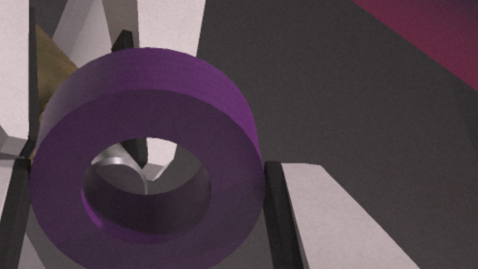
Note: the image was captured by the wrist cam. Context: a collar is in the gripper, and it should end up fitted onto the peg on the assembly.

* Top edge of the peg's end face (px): (113, 163)
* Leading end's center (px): (146, 145)
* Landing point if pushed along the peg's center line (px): (130, 128)

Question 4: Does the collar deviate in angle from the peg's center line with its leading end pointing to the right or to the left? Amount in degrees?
Right, 19°

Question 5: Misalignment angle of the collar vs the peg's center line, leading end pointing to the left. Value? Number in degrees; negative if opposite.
-19
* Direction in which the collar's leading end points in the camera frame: [0.07, -0.58, 0.81]
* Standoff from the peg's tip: 8.2 mm
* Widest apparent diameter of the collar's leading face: 217 px
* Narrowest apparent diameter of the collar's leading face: 184 px
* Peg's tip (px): (112, 195)

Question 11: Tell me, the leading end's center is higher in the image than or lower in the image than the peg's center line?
Higher

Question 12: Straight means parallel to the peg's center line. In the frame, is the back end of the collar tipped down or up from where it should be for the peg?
down

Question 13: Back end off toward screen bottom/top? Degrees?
Toward screen bottom, 11°
